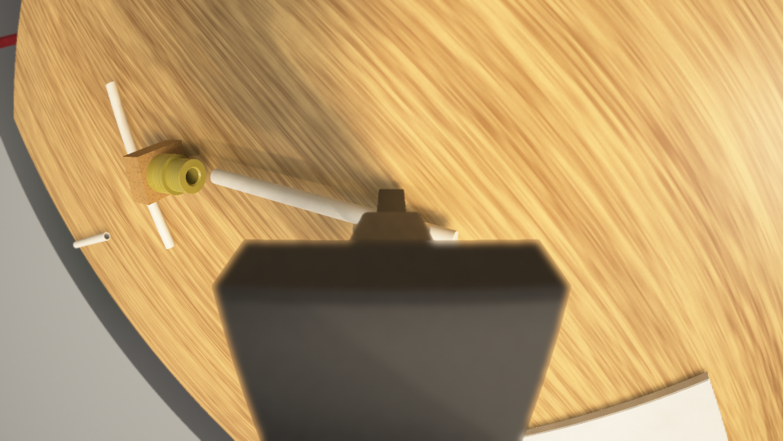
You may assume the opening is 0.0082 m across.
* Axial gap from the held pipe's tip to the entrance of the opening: 11 mm
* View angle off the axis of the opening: 37.6°
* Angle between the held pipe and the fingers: 65.9°

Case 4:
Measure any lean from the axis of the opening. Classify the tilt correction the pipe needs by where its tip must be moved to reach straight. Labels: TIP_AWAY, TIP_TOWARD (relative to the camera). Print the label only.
TIP_AWAY

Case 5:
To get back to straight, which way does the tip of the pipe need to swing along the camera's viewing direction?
Away from the camera

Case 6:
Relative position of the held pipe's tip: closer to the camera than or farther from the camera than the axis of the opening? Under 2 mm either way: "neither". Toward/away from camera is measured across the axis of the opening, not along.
Farther

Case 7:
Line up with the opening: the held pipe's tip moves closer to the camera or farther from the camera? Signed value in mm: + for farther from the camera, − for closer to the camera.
-6
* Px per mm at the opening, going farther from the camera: 1.5
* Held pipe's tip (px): (215, 176)
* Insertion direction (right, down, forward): [-0.91, -0.14, 0.40]
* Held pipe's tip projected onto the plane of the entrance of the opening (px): (202, 174)

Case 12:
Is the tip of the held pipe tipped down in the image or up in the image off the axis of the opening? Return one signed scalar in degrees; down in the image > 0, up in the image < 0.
-6.2

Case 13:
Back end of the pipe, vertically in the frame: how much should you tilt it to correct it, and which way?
6.2°, up
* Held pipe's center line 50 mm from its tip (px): (295, 197)
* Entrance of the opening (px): (193, 176)
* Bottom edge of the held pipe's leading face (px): (214, 183)
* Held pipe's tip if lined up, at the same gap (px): (206, 177)
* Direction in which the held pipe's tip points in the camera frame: [-0.91, -0.24, 0.34]
